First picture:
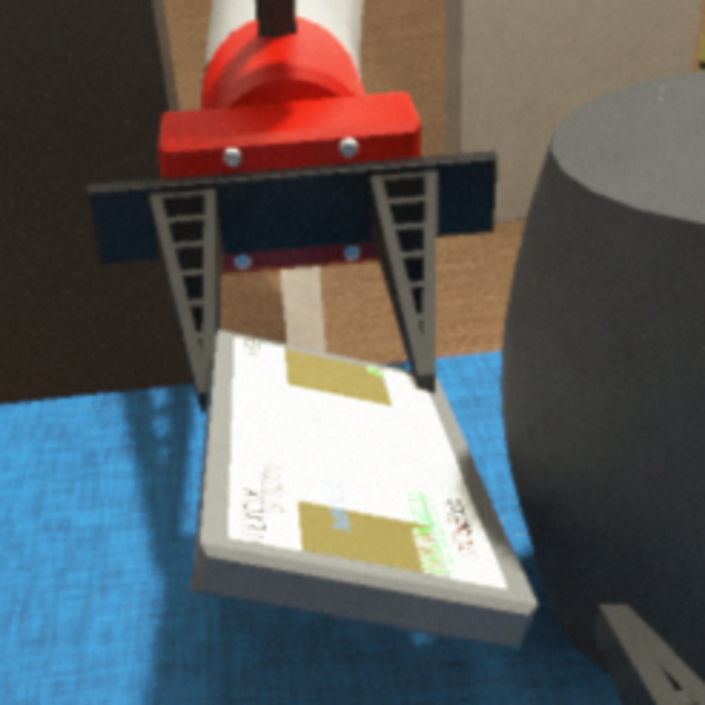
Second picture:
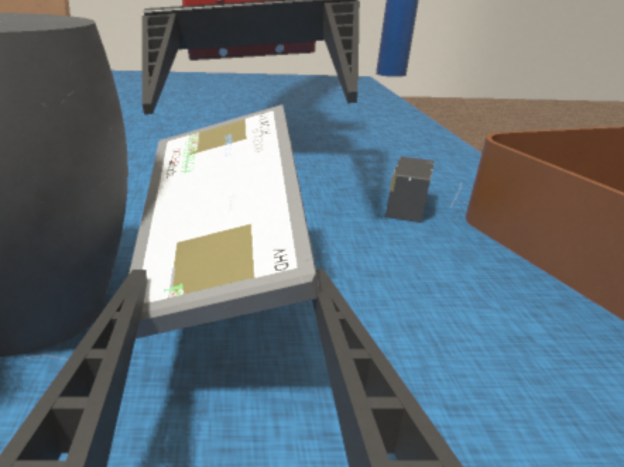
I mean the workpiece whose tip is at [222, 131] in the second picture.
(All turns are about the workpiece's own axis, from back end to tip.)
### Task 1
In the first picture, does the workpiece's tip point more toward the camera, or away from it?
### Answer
toward

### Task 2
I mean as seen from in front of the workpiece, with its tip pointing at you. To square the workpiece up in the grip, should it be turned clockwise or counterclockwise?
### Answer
counterclockwise

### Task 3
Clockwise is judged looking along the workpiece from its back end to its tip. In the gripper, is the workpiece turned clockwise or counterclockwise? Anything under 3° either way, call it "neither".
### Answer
counterclockwise

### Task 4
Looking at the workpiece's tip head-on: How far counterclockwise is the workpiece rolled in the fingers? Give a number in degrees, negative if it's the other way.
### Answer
-17

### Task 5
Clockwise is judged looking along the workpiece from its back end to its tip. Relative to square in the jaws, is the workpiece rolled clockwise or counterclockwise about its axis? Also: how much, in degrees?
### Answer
counterclockwise, 17°
